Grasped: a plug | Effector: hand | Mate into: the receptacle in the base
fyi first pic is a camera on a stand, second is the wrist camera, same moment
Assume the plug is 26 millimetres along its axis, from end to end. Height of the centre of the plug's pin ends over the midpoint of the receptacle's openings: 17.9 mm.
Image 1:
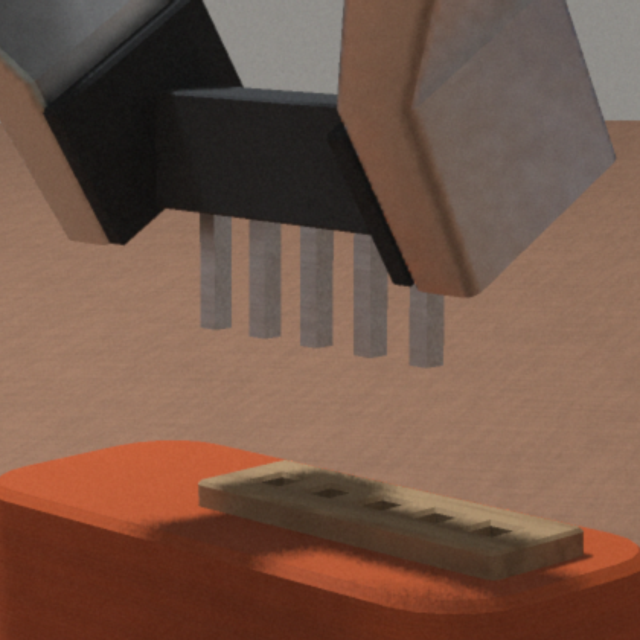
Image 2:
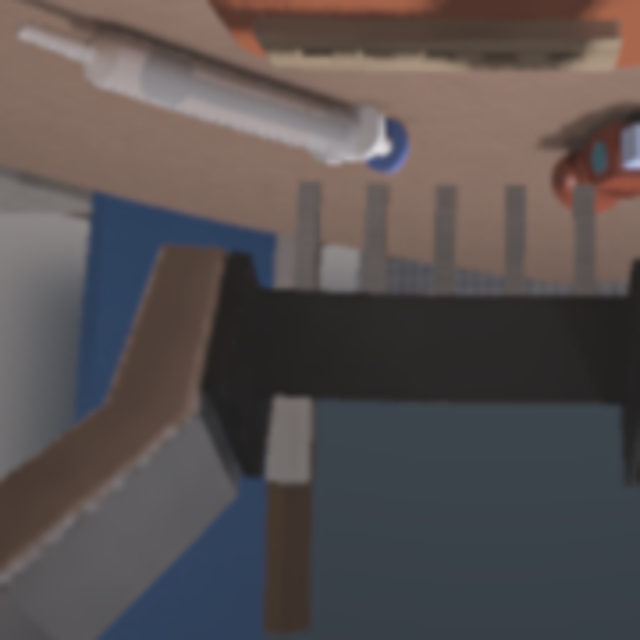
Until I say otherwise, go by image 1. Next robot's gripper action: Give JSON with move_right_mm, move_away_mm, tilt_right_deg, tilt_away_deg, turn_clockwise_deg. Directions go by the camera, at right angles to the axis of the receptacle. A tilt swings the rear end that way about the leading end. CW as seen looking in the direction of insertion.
{"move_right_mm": 6.3, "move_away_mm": 3.6, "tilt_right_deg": -2, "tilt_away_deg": -1, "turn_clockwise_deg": 0}
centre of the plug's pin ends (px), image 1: (316, 345)
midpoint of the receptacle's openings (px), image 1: (381, 502)
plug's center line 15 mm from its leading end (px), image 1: (316, 201)
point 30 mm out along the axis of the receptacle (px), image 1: (374, 222)
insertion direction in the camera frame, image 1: [0.05, 0.97, 0.23]
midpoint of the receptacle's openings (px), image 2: (438, 57)
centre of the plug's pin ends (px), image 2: (446, 186)
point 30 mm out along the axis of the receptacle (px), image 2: (433, 292)
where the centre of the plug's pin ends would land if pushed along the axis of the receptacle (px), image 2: (449, 41)
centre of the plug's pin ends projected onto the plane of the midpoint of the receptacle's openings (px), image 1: (321, 512)
